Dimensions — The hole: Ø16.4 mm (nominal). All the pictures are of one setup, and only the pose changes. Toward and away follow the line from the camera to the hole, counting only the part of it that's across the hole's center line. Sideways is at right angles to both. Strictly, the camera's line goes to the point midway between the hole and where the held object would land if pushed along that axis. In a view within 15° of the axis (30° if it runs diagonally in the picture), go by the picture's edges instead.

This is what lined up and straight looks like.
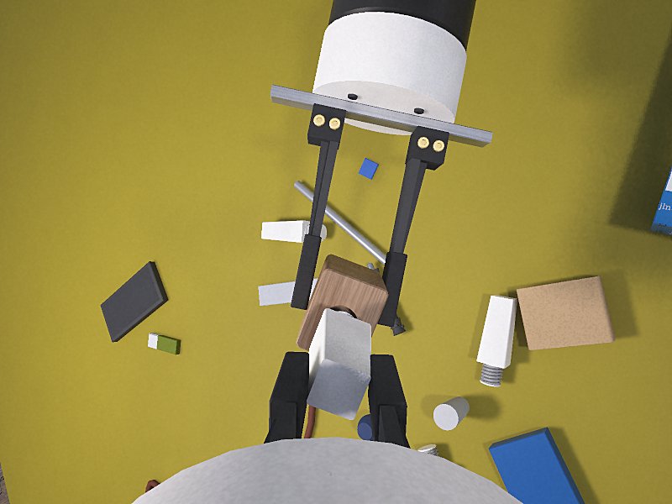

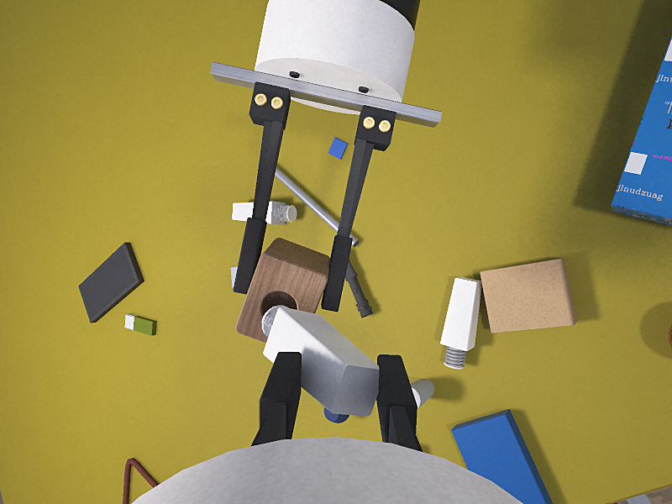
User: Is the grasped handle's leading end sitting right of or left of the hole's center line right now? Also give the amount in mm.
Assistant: 1 mm right

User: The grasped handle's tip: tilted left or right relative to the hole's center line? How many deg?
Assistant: 29 degrees left
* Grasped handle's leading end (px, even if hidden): (277, 321)
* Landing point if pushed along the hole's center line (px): (280, 314)
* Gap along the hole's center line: 10 mm

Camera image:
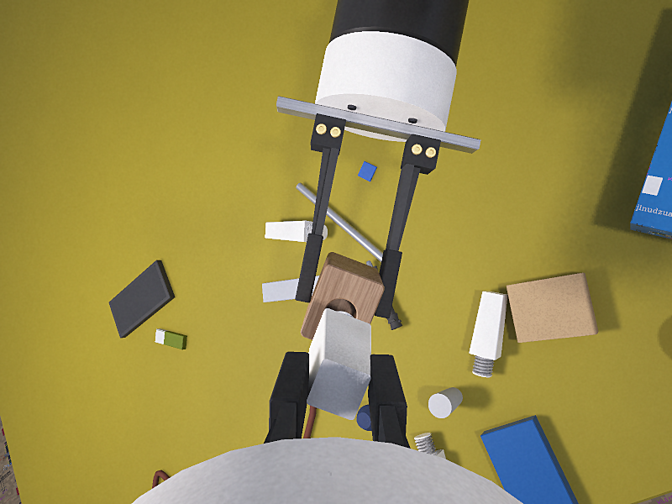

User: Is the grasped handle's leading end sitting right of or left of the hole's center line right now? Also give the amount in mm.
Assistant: 0 mm

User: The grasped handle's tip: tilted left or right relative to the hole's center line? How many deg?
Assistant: 0 degrees
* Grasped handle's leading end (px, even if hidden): (340, 327)
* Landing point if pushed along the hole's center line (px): (340, 310)
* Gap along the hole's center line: 28 mm

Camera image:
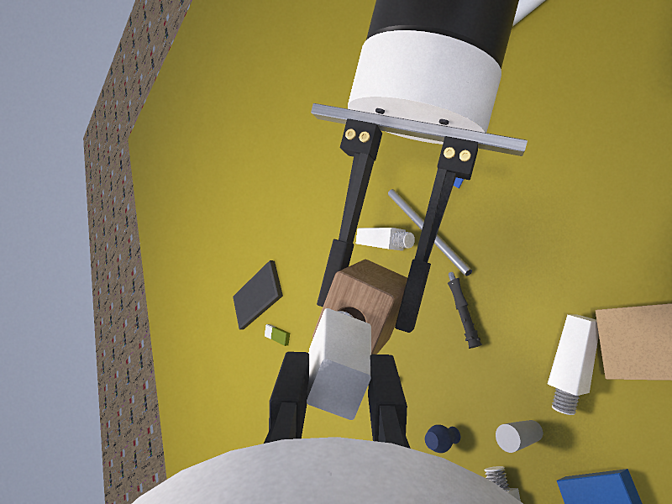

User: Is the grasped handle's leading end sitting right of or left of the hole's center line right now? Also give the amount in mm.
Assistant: 3 mm right

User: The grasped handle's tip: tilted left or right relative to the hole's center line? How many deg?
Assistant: 19 degrees left
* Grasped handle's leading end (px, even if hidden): (340, 327)
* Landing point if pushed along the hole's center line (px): (355, 315)
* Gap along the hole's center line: 22 mm

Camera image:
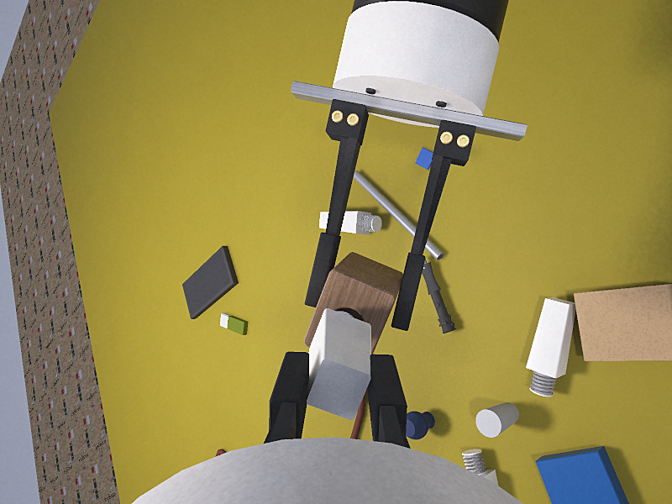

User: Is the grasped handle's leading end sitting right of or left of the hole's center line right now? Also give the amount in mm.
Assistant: 2 mm left

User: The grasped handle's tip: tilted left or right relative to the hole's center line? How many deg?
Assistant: 12 degrees left
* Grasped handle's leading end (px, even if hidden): (340, 327)
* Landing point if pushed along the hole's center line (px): (341, 324)
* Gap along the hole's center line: 3 mm

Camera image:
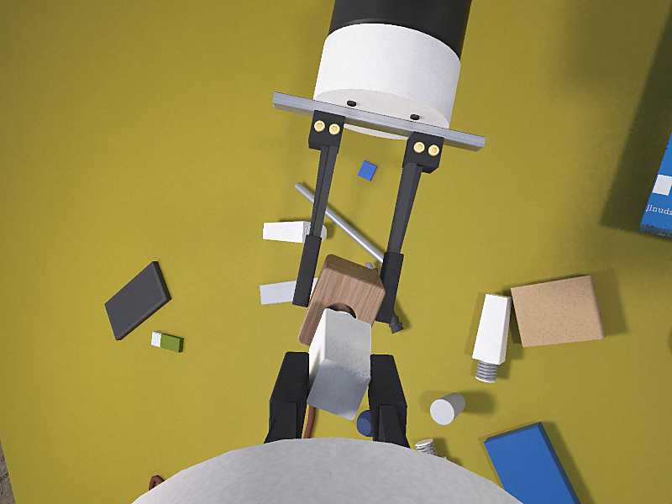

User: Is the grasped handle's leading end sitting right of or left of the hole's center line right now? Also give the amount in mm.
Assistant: 0 mm

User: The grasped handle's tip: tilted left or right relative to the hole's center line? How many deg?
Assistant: 0 degrees
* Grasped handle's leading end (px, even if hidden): (340, 327)
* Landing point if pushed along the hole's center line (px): (340, 316)
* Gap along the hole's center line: 17 mm

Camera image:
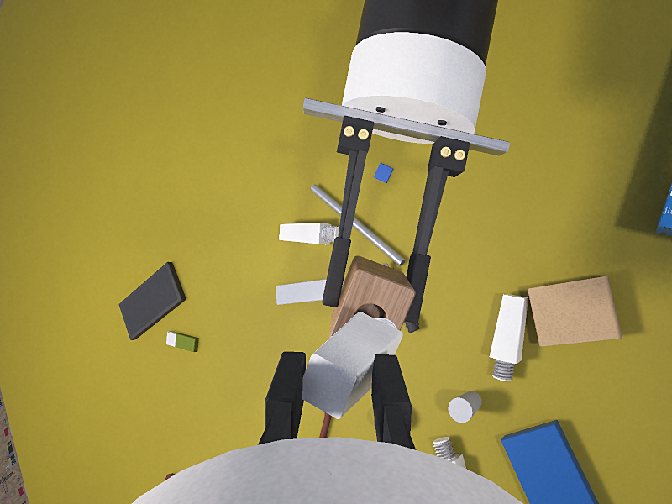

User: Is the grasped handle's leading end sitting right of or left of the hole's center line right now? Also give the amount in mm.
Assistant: 4 mm right

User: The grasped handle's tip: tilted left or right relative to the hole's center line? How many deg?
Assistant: 19 degrees right
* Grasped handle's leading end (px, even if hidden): (382, 333)
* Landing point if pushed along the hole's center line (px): (378, 317)
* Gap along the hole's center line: 27 mm
